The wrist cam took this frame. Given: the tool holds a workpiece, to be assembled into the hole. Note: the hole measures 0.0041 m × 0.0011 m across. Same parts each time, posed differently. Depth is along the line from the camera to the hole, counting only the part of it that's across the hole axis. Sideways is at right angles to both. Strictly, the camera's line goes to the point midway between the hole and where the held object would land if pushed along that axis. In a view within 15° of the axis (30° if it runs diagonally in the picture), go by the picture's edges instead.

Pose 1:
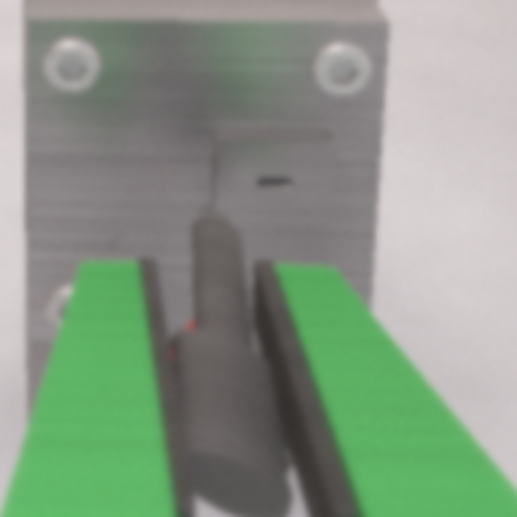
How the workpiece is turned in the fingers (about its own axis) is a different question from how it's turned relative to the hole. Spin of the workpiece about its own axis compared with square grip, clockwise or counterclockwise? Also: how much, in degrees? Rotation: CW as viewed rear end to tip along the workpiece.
Clockwise, 29.0°

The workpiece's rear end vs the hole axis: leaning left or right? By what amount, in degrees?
Left, 4.4°

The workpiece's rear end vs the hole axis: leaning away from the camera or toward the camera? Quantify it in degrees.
Away, 3.7°

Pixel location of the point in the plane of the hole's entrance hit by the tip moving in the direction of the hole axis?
(212, 199)

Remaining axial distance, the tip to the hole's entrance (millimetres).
3.2 mm

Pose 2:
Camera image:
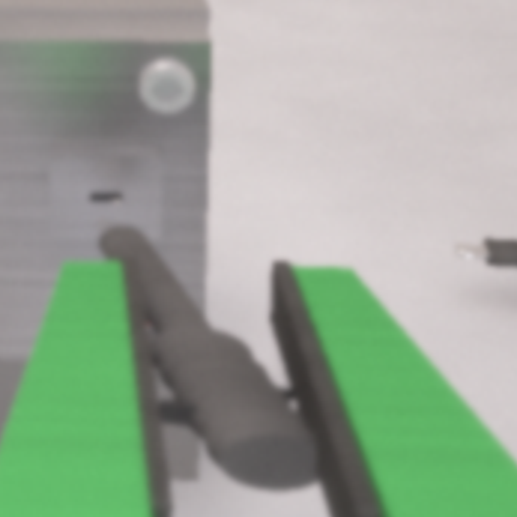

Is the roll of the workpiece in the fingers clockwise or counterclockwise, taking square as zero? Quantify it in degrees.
Clockwise, 18.0°

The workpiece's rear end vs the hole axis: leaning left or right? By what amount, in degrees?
Right, 16.0°

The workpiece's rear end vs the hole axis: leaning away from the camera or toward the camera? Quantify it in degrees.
Away, 3.9°

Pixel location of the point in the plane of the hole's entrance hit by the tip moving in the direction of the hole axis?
(106, 197)

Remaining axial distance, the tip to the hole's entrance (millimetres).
6.7 mm

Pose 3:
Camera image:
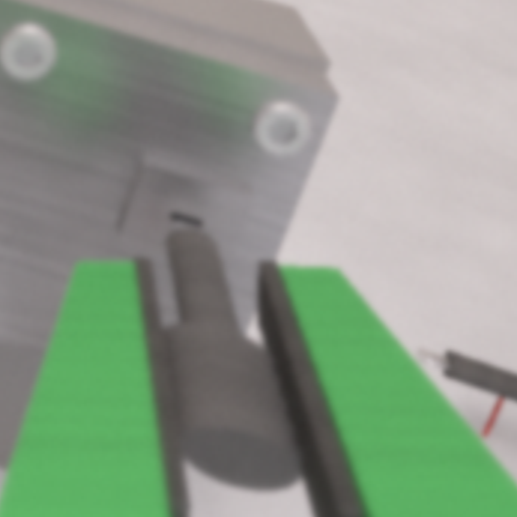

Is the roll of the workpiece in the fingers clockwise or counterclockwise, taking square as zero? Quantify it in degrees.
Clockwise, 17.7°

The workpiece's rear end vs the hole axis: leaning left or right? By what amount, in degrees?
Left, 0.6°

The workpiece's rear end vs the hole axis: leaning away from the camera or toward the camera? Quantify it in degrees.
Toward, 0.3°

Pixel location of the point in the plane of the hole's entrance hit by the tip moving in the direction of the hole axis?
(186, 220)

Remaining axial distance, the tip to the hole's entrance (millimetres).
1.4 mm

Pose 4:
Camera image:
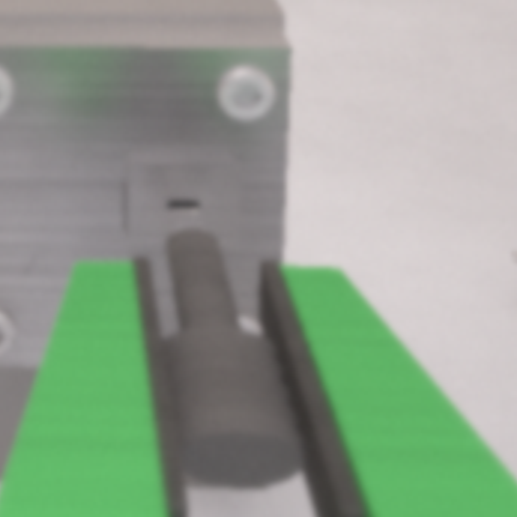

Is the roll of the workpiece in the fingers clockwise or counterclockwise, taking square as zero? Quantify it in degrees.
0.0°

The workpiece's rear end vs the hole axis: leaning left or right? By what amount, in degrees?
Left, 0.1°

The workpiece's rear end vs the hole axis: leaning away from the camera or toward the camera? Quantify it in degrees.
Away, 0.2°

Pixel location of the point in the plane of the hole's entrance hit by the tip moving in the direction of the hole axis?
(183, 205)

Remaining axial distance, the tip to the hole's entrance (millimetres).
5.4 mm

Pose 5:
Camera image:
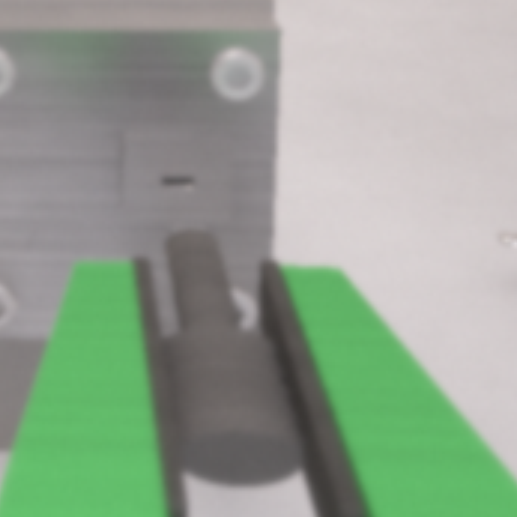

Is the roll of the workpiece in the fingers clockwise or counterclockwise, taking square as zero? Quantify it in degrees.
0.0°

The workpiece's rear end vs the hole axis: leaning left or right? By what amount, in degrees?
0.0°

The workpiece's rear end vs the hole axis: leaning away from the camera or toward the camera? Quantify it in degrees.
0.0°

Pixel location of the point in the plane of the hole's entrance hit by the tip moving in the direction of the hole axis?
(177, 181)

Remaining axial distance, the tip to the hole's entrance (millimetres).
12.6 mm

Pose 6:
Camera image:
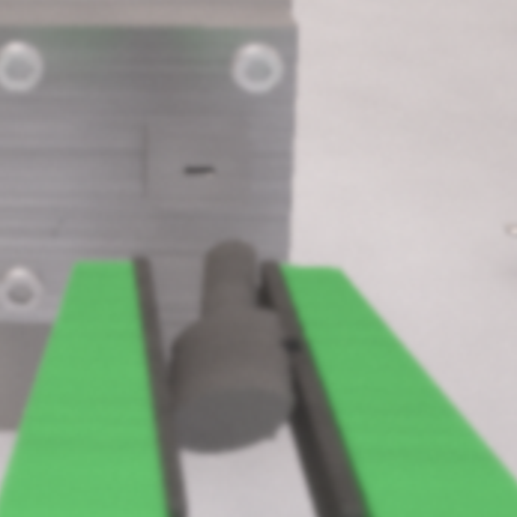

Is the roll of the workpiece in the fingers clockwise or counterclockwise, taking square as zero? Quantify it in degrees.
Counterclockwise, 21.1°

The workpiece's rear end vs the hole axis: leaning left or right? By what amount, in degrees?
Left, 5.7°

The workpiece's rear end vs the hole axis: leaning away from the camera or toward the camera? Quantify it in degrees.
Toward, 8.9°

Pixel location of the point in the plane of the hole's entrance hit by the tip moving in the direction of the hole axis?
(210, 172)

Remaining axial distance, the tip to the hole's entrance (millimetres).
20.5 mm

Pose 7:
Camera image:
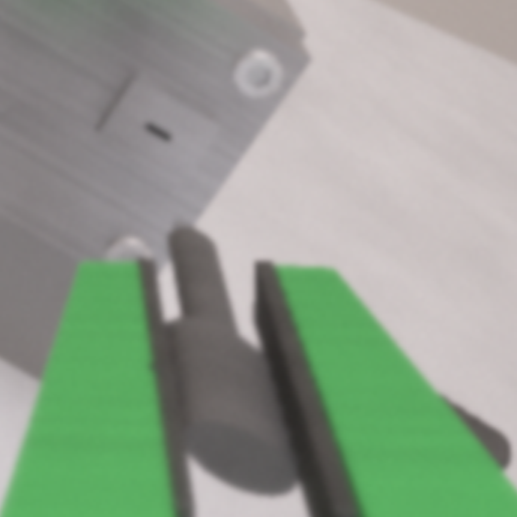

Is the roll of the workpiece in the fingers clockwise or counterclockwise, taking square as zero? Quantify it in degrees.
Clockwise, 29.7°

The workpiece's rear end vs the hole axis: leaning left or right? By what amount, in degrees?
0.0°

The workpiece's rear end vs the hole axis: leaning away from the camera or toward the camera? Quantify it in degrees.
0.0°

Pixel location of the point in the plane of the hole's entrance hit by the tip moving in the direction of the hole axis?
(167, 137)

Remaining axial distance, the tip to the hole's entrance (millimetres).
27.3 mm

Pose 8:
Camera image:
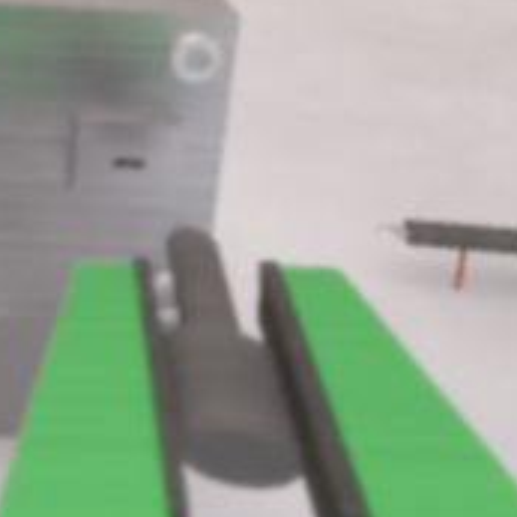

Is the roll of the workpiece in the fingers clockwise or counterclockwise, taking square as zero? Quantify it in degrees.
Clockwise, 11.7°

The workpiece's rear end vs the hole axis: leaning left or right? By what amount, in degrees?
Left, 6.5°

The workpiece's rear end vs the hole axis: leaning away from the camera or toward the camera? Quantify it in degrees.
Toward, 3.7°

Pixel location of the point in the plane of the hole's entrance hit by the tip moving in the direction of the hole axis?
(167, 185)

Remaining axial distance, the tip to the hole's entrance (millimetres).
11.2 mm
